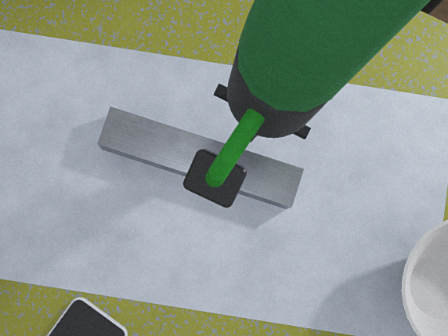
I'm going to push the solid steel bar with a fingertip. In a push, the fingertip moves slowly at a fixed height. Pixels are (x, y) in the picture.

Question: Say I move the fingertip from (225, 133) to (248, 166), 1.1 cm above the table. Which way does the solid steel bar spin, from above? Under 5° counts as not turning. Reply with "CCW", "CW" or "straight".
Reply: CW

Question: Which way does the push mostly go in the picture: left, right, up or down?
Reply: down
